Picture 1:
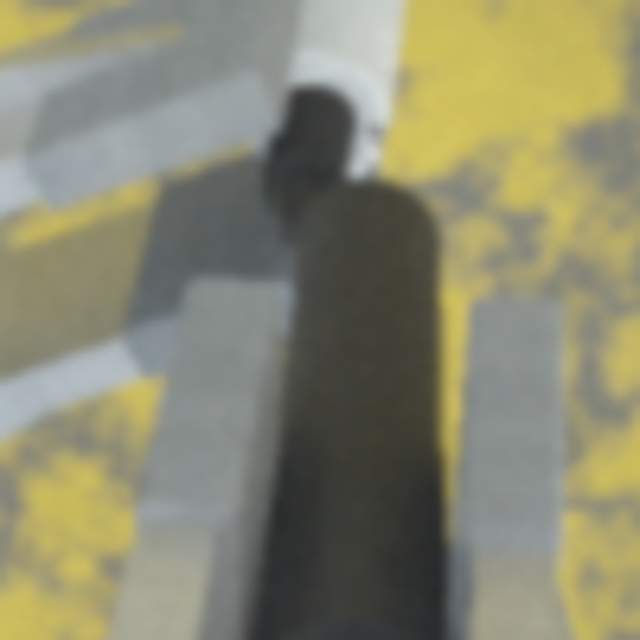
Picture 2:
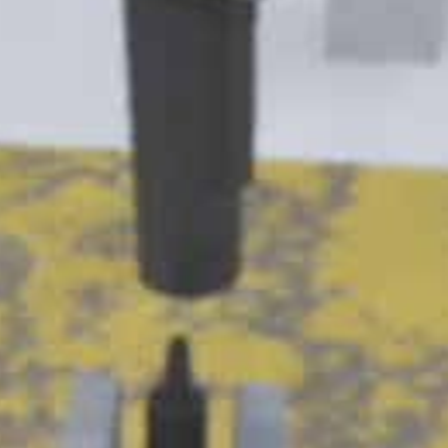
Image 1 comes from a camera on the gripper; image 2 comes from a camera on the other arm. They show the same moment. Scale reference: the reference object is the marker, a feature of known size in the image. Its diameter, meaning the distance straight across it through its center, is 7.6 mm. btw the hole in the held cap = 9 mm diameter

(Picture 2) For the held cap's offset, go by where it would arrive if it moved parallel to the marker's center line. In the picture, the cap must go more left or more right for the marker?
More left
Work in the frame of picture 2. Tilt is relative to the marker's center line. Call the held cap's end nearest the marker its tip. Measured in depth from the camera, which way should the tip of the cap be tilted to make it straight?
Away from the camera
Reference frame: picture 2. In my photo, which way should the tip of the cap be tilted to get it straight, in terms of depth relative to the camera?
Away from the camera
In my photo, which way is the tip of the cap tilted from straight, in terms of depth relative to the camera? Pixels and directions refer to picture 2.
Toward the camera
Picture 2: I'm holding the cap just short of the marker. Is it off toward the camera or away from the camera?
It's off away from the camera.
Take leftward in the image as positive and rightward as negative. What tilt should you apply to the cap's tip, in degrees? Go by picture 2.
3.1°
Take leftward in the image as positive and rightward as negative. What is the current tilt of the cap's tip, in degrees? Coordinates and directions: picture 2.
-3.1°
